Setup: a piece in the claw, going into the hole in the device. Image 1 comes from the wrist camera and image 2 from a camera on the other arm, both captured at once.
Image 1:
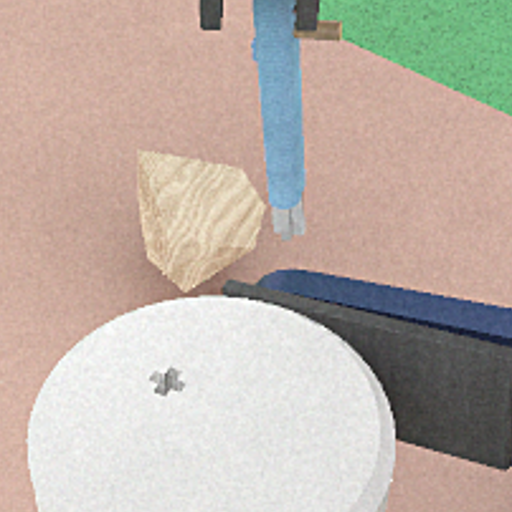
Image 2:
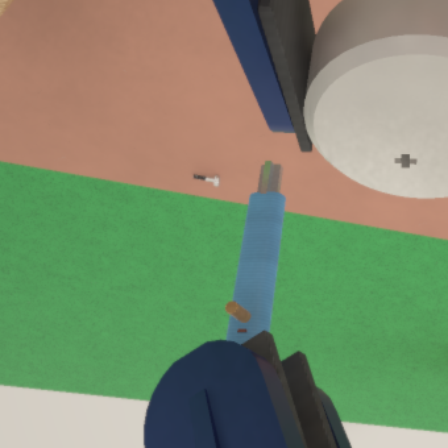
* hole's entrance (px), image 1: (167,381)
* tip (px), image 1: (289,231)
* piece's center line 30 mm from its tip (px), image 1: (277,34)
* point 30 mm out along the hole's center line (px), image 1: (157,205)
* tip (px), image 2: (272,166)
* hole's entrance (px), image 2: (405,161)
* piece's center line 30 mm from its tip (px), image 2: (250,315)
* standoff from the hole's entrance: 7 mm
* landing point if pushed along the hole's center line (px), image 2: (277,138)
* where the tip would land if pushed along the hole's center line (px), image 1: (287,266)
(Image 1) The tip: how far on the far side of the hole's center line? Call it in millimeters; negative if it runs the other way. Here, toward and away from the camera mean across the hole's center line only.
20
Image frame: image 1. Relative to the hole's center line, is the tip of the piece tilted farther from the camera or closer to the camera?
closer
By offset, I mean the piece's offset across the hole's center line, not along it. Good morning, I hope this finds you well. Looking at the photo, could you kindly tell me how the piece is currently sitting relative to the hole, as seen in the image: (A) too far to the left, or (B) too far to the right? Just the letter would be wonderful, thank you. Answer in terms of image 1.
B
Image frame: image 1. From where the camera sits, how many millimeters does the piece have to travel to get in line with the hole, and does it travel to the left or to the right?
16 mm, to the left
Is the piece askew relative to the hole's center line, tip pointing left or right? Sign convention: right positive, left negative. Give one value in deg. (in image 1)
5
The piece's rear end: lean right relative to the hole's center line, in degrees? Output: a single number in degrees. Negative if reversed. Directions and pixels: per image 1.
-5
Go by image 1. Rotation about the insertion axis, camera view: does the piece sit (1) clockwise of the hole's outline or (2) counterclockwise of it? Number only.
2
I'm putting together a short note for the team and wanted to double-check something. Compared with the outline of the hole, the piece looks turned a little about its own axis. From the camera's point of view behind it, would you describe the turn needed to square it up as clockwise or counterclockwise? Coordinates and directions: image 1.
Clockwise
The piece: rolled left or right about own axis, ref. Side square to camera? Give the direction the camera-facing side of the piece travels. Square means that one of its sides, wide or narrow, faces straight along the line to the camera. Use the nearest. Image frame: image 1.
left
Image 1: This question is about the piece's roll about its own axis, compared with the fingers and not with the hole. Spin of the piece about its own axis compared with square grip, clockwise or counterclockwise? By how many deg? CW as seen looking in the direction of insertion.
clockwise, 13°
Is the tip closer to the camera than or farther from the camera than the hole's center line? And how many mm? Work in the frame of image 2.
closer, 1 mm
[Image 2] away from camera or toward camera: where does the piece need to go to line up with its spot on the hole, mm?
away from camera, 1 mm
